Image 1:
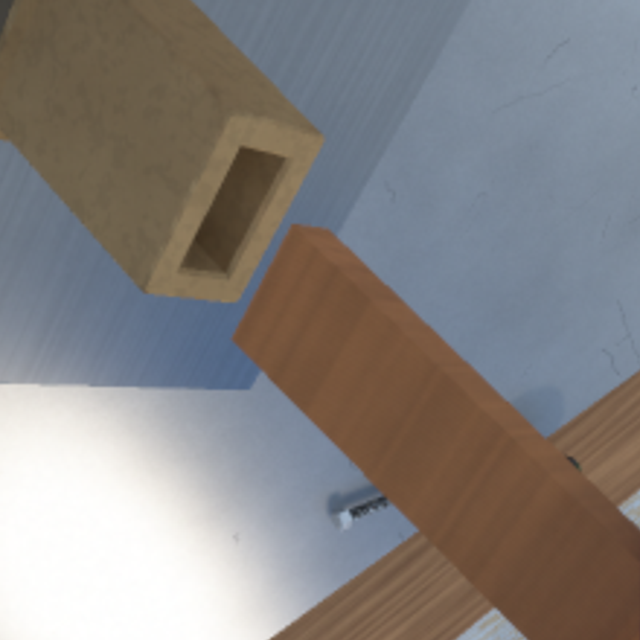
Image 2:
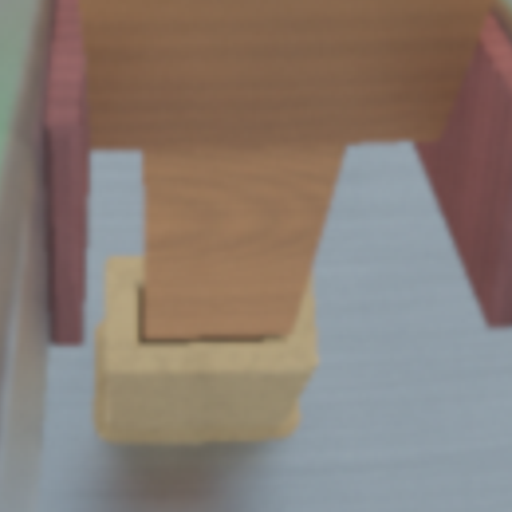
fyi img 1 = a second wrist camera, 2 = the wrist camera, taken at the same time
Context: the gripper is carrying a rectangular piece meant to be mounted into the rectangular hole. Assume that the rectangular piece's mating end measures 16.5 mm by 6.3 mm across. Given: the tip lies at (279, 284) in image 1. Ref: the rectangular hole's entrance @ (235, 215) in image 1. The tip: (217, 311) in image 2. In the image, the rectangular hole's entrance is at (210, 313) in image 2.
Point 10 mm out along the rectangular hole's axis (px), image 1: (282, 266)
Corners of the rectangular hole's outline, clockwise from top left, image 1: (243, 148), (289, 160), (227, 276), (181, 270)
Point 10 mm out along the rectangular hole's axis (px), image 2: (215, 290)
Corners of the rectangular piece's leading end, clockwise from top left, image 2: (144, 287), (288, 283), (292, 334), (144, 338)
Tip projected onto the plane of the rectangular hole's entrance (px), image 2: (210, 342)
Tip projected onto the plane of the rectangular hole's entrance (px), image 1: (211, 210)
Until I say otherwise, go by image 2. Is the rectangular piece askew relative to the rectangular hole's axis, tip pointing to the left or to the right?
Right
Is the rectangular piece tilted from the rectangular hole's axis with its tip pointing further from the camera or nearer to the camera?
Nearer
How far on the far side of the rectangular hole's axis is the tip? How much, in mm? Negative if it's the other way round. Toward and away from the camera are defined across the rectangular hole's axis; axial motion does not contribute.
-3.8
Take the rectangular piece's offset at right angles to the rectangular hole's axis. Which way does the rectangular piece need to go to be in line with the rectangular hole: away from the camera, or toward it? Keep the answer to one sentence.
It needs to go away from the camera.
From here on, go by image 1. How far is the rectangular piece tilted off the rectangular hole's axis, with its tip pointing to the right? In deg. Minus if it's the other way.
-2
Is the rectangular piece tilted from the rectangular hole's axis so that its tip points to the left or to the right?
Left
